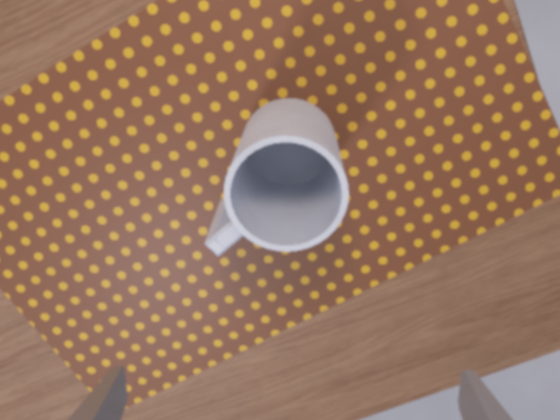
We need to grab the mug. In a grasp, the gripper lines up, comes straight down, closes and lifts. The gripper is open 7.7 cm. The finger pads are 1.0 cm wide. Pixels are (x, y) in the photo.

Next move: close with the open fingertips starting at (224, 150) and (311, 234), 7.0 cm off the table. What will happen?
It's held firmly, and lifts cleanly.
